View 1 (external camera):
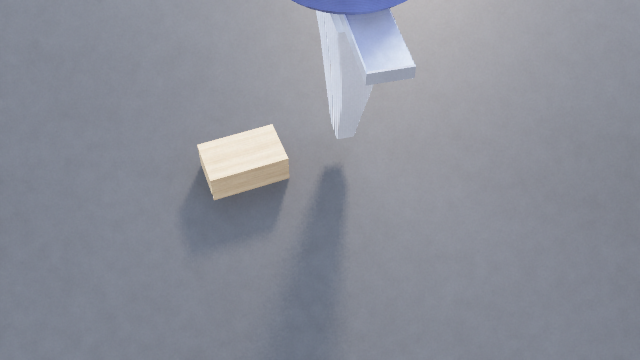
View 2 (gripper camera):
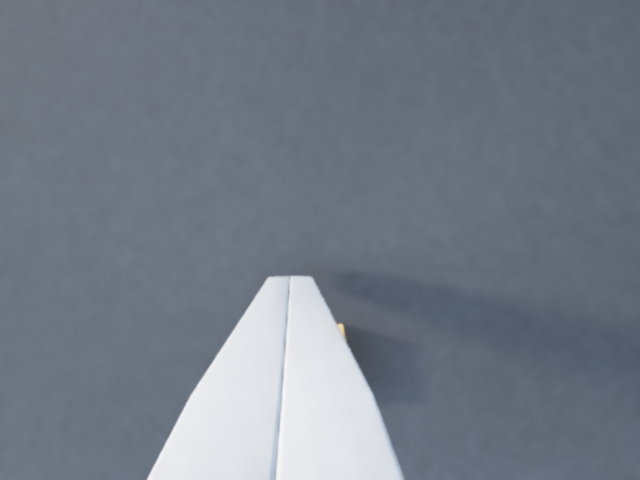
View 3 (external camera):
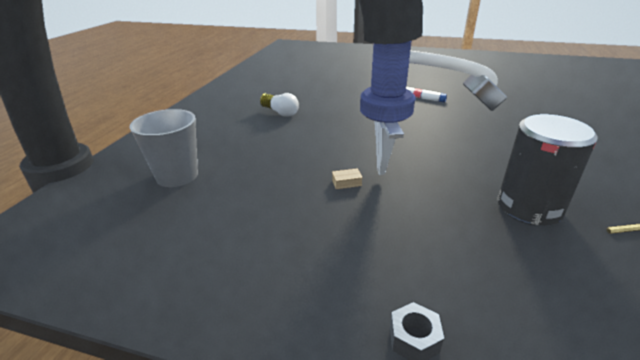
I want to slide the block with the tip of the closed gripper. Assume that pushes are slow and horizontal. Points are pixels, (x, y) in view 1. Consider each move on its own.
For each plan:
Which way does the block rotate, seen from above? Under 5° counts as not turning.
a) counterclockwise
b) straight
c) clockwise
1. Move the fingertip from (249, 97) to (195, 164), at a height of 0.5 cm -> a
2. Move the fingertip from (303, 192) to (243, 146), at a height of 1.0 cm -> a
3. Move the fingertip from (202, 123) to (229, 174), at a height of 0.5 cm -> a
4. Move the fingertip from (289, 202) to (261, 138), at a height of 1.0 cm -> a
